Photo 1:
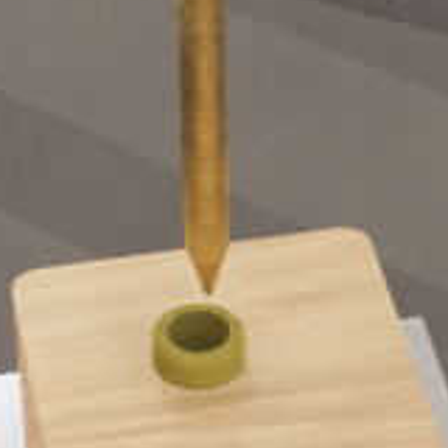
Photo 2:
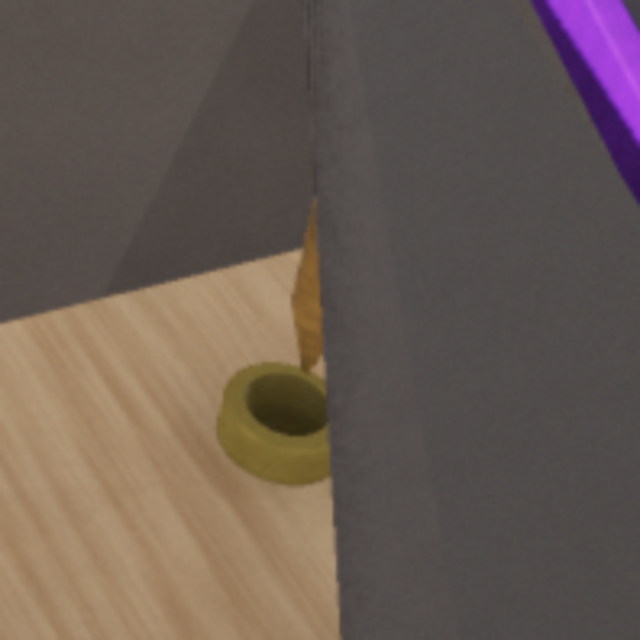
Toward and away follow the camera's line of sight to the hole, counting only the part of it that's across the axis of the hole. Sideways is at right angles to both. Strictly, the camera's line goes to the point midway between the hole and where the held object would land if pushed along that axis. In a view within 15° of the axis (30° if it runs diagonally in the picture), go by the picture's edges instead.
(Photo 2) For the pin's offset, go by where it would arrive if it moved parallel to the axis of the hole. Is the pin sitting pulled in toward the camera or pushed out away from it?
Pulled in toward the camera, 0.8 mm.

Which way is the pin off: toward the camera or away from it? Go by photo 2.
Toward the camera, 0.8 mm.

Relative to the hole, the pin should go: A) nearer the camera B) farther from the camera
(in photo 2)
B

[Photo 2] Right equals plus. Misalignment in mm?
0.6 mm

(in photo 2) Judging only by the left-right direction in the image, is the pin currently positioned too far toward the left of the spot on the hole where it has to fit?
No
